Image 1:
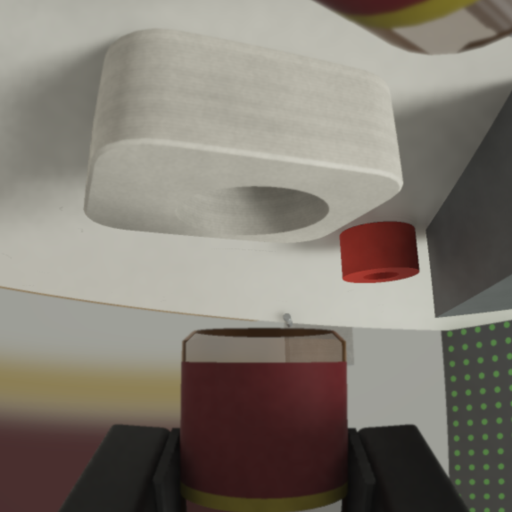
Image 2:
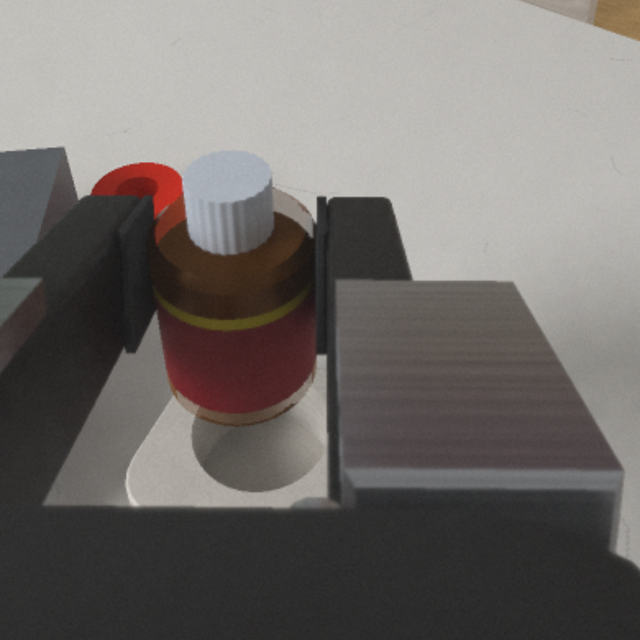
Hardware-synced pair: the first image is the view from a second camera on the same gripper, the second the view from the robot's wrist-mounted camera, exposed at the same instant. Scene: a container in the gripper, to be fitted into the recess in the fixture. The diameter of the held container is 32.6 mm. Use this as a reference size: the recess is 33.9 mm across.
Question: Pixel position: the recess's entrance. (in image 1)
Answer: (252, 214)

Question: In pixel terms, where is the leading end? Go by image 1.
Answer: (264, 333)

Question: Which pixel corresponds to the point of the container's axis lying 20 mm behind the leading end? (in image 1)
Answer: (264, 431)

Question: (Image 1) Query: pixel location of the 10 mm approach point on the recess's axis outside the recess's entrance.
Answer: (253, 258)

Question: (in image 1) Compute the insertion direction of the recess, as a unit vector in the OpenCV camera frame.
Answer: [-0.03, -0.93, 0.37]

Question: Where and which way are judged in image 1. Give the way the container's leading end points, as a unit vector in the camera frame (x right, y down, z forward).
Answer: [0.00, -0.94, 0.35]

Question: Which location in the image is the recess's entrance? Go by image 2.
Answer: (261, 426)

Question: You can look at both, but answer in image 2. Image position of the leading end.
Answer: (243, 368)

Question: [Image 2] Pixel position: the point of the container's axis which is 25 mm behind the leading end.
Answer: (236, 285)

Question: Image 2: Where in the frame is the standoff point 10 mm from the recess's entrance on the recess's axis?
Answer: (258, 401)

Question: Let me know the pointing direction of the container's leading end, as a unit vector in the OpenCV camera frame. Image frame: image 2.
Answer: [0.00, 0.83, 0.56]

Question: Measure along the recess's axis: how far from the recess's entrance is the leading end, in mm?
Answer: 26.5 mm

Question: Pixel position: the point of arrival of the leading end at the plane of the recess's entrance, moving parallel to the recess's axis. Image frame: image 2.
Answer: (252, 440)

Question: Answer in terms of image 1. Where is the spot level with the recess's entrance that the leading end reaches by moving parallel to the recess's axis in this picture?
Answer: (260, 208)

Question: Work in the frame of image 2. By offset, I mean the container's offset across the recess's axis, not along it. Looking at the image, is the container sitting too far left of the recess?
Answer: Yes

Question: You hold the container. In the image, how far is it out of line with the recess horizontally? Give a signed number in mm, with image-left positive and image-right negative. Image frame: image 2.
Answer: +2.5 mm

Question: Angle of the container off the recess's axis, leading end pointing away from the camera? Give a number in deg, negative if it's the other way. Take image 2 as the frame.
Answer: -1

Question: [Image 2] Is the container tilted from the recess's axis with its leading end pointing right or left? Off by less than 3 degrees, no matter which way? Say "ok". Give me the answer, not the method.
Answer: ok

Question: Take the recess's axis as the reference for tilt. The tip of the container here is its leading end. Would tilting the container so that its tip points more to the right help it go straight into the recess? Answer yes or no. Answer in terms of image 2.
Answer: yes

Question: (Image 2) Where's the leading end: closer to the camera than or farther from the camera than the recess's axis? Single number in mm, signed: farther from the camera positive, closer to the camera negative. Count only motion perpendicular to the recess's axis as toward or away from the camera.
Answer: -3.2

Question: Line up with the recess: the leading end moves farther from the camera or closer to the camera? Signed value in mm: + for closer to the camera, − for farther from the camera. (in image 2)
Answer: -3.2

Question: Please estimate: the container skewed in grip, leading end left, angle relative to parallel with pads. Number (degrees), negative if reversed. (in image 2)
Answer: 0

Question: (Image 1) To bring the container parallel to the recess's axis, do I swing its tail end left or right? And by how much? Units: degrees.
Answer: 2 degrees right

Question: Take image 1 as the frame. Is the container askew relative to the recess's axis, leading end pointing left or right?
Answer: Right

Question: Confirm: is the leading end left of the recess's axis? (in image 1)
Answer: No

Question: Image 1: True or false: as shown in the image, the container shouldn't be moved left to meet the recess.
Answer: False
